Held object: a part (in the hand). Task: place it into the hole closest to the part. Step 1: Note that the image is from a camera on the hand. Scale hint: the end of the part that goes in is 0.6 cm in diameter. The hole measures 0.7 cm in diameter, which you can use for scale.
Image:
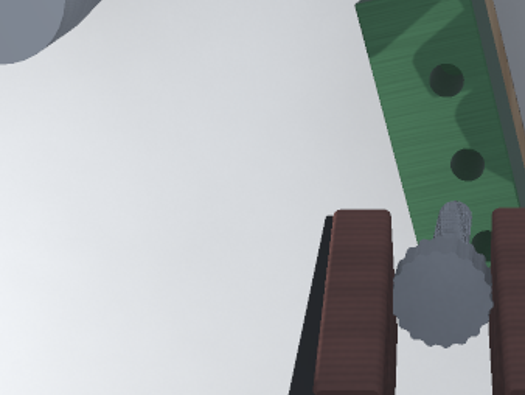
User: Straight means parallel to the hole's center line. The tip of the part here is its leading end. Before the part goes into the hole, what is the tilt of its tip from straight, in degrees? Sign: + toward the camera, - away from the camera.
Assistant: -2°
